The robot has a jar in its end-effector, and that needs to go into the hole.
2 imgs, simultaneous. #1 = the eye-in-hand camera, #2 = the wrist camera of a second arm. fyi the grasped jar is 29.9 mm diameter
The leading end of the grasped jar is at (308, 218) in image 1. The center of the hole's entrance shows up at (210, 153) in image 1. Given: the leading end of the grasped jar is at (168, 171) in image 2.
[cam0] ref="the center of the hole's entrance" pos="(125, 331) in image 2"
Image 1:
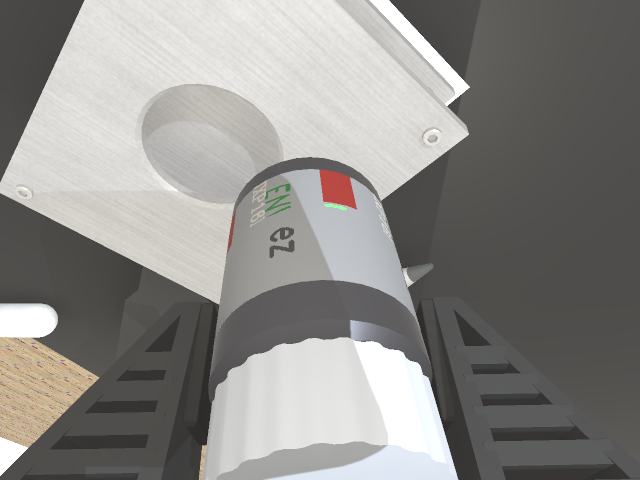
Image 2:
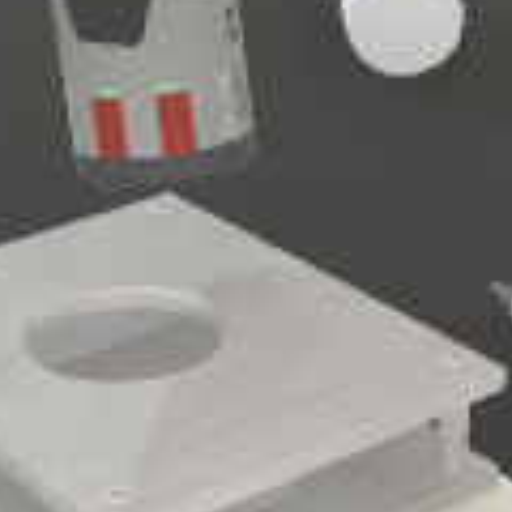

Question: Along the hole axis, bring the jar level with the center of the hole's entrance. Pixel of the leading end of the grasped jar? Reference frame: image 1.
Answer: (313, 165)
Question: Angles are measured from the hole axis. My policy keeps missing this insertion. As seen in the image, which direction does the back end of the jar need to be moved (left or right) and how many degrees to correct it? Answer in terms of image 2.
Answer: Right, 4 degrees
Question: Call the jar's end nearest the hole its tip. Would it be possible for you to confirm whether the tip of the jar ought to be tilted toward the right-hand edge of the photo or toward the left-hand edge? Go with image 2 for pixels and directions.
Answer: It ought to be tilted toward the left-hand edge.
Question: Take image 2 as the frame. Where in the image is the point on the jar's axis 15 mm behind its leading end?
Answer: (156, 83)
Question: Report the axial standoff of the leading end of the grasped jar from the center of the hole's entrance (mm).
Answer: 18.3
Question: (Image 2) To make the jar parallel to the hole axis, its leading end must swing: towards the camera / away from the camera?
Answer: away
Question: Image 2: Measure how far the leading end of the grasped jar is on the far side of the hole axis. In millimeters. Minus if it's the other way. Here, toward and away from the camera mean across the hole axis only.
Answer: +21.9
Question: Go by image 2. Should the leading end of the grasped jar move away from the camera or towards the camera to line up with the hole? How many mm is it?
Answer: 21.9 mm towards
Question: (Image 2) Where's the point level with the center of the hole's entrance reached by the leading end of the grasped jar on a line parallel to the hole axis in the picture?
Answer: (173, 270)
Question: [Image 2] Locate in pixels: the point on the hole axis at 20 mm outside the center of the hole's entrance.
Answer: (117, 216)
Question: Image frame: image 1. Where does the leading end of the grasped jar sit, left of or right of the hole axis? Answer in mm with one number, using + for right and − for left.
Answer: +23.2
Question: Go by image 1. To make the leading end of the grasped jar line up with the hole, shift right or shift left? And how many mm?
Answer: 23.2 mm left
